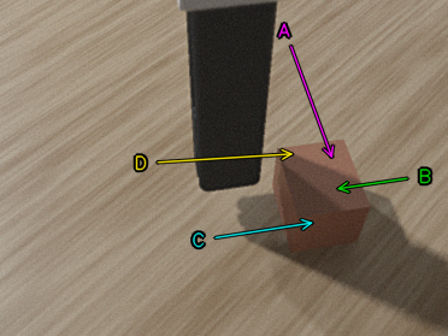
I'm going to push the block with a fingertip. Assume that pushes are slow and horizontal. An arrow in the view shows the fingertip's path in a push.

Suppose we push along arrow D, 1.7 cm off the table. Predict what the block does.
It slides, and turns clockwise by about 35° (seen from above).
